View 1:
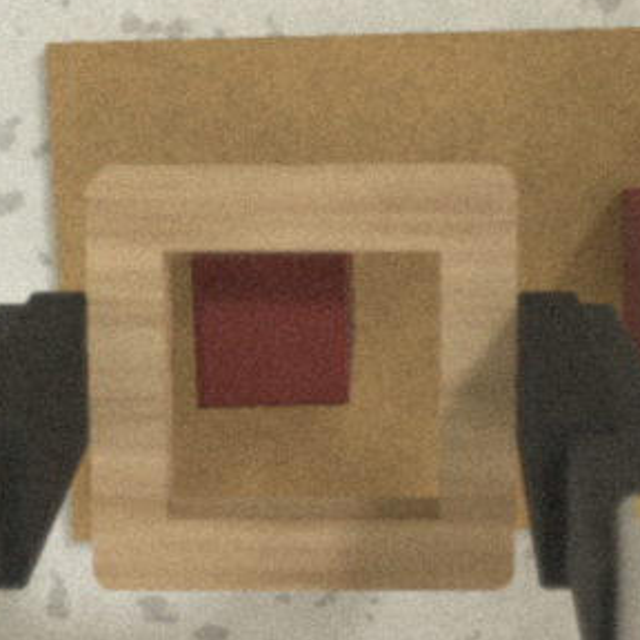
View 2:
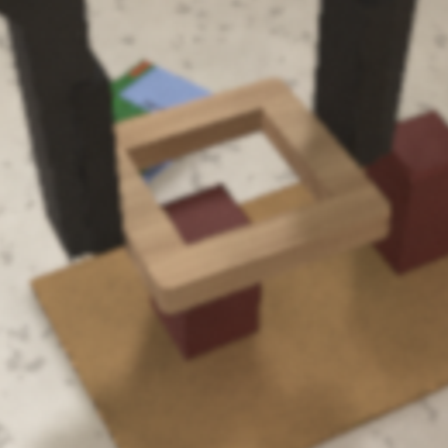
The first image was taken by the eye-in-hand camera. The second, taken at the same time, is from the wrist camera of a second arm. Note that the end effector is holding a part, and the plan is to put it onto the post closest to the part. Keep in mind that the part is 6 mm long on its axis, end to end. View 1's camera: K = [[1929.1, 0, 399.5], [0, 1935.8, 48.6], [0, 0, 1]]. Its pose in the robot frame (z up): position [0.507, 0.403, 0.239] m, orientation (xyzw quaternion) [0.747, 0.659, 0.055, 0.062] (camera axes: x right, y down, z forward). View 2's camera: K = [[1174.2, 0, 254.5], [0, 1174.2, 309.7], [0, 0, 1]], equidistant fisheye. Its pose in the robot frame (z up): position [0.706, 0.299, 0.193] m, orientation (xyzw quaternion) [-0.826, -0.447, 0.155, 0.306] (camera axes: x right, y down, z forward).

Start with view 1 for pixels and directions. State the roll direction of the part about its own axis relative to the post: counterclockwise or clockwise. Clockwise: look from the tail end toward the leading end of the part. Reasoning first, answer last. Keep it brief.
Across its leading end, its midline runs from [98, 368] to [512, 368]
Matched to the post, that would run from [98, 373] to [512, 362]
So it's rolled about 2° clockwise
Answer: Clockwise

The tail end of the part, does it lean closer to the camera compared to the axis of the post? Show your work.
If it were straight, the part would be seen about 19° from end-on
It's seen about 17° from end-on
Its tail end leans 19 - 17 = 2° closer to the camera, so its leading end points farther from the camera
Answer: Yes

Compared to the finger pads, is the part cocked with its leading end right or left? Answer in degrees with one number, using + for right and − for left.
0

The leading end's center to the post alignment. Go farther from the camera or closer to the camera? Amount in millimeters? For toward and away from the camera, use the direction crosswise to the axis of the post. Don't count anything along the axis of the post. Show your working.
View 1: leading end at [305, 368], post at [269, 336]
View 2: leading end at [226, 197], post at [202, 219]
Let g be the gap along the axis, d the offset away from view 1's camera, and s the offset to the right in view 1
s ≈ 4.5 mm
In view 1 it looks 2.6 mm out along the axis: 0.32 g + 0.95 d - 0.03 s = 2.6
In view 2 it looks 3.9 mm out along the axis: 0.7 g - 0.69 d + 0.17 s = 3.9
Solving: g = 5.5 mm, d = 1.0 mm
Answer: Closer, 1.0 mm
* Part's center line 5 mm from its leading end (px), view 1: [303, 382]
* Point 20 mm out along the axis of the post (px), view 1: [256, 398]
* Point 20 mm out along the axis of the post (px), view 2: [201, 140]
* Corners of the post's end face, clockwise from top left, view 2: [150, 207], [220, 182], [255, 231], [184, 258]
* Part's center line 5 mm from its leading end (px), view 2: [226, 177]
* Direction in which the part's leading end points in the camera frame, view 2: [0.00, 0.67, 0.74]
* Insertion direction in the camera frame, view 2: [-0.02, 0.64, 0.76]
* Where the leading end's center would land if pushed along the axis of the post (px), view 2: [226, 218]
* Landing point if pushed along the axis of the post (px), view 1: [307, 352]
